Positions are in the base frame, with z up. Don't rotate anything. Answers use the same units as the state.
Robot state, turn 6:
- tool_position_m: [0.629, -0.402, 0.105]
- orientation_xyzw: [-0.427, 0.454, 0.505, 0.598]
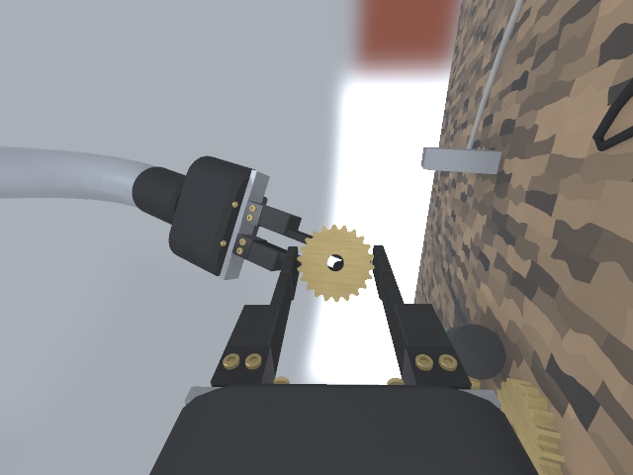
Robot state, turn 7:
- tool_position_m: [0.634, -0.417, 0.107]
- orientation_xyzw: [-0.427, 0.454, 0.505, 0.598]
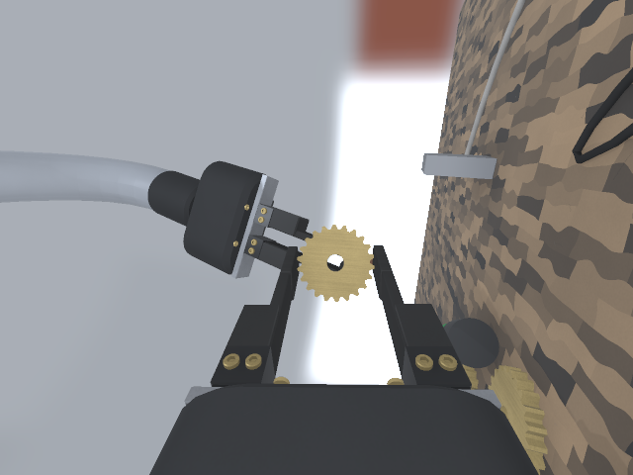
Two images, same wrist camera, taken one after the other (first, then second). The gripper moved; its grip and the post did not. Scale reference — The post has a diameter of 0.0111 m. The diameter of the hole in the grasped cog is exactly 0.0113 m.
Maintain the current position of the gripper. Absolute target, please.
[0.634, -0.417, 0.107]
